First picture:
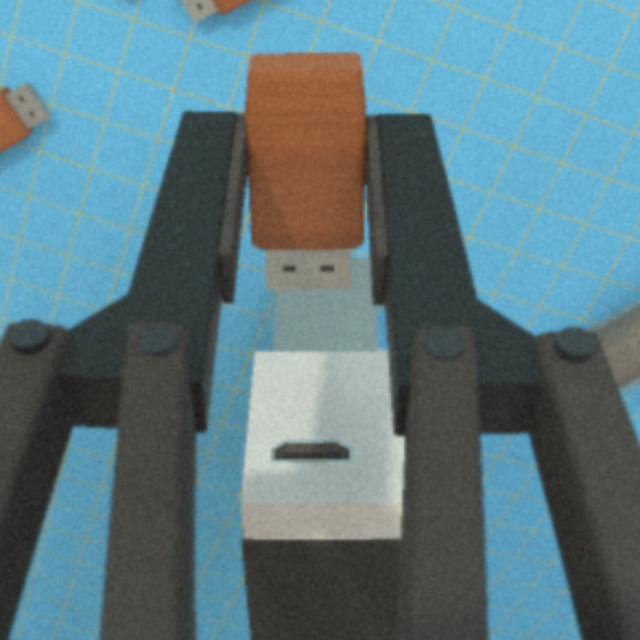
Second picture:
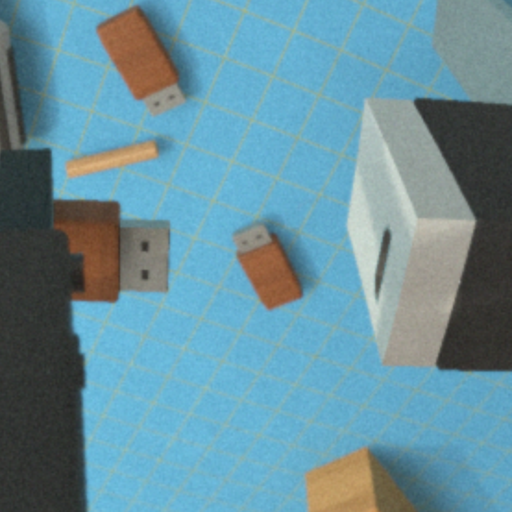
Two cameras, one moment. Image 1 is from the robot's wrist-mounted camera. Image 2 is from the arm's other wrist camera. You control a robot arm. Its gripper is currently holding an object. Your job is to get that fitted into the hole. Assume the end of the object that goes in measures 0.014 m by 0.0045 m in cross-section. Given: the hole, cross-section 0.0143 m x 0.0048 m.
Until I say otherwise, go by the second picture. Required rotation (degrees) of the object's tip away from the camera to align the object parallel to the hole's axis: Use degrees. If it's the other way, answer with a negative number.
0
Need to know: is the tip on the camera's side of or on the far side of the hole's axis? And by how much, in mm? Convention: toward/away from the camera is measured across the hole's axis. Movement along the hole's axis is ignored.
0 mm
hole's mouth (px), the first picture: [311, 451]
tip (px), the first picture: [308, 282]
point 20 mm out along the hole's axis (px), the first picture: [310, 371]
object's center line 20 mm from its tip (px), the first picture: [306, 177]
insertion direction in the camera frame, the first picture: [0.01, 0.91, 0.42]
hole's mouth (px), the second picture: [382, 261]
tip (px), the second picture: [169, 254]
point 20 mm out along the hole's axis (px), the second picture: [275, 258]
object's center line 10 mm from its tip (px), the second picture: [114, 252]
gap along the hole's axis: 39 mm
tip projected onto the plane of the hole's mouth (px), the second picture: [382, 262]
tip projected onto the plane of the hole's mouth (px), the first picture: [311, 451]
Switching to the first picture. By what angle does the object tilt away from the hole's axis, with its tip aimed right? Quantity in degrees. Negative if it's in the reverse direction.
0
